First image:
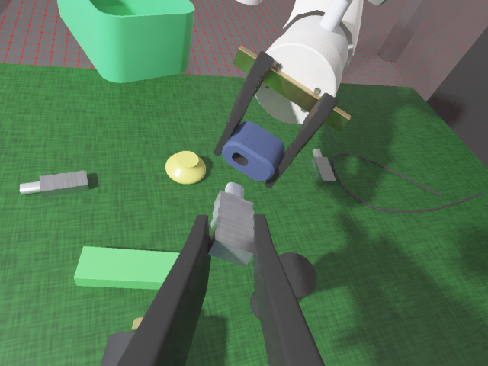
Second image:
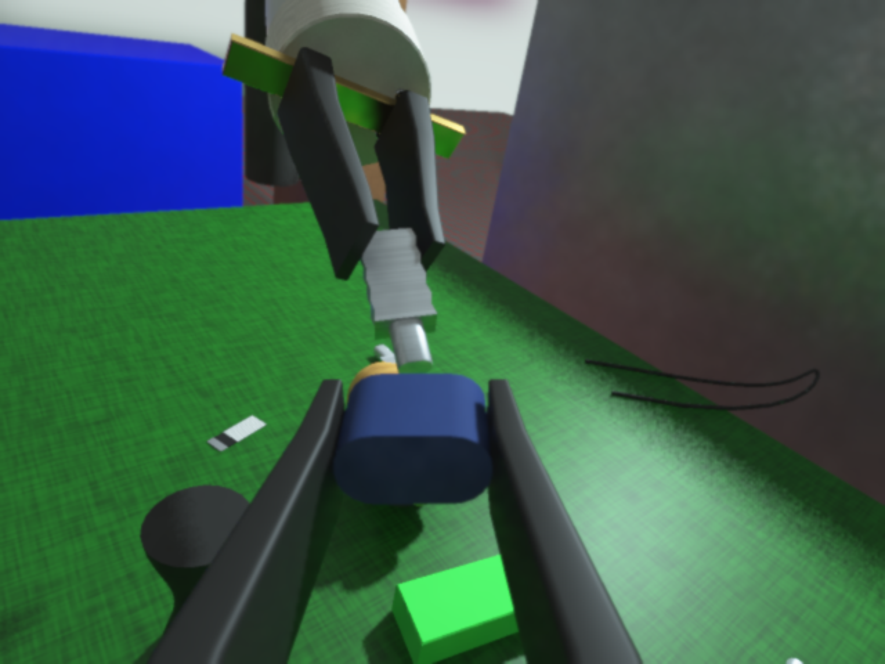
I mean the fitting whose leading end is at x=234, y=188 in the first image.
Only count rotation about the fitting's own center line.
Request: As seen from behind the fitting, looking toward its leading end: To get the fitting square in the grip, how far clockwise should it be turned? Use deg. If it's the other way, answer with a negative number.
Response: -25
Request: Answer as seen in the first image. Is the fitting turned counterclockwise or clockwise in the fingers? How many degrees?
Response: 25° clockwise
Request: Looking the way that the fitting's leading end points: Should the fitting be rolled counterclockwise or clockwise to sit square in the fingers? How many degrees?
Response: 25° counterclockwise
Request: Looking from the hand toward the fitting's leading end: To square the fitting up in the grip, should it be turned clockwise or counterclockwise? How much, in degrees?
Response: 25° counterclockwise
